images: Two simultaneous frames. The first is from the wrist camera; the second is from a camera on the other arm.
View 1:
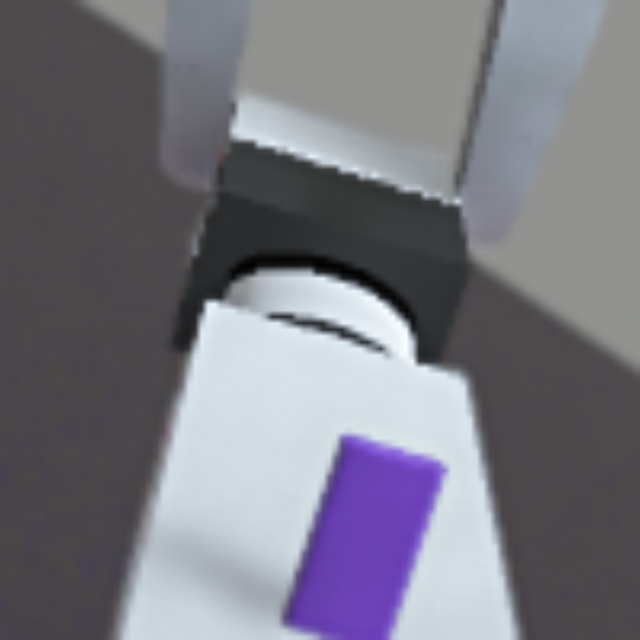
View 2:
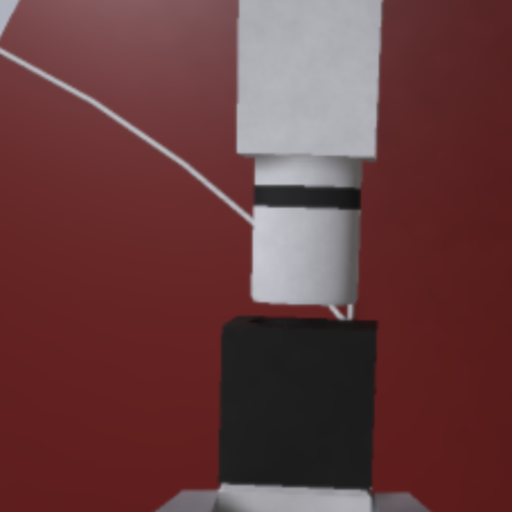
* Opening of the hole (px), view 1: (320, 308)
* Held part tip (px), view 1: (319, 321)
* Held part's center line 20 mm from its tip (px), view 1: (314, 426)
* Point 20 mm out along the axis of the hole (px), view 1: (316, 409)
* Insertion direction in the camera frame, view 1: [-0.01, -0.15, 0.99]
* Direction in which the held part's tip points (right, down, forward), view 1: [-0.01, -0.15, 0.99]
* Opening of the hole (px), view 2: (303, 322)
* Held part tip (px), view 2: (304, 302)
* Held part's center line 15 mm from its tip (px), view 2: (308, 164)
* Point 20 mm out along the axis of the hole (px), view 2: (309, 139)
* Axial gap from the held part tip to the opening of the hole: 2.2 mm
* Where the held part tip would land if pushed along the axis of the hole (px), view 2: (303, 322)
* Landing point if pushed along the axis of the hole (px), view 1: (319, 311)
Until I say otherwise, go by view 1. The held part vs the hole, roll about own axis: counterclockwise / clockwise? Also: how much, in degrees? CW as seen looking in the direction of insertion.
0°
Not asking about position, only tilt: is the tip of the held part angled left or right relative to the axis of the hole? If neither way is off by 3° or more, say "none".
none
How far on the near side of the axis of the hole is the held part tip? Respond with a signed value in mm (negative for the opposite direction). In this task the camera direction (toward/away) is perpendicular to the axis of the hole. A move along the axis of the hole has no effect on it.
-0.2
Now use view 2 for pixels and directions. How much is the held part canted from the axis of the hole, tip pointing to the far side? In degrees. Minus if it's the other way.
0
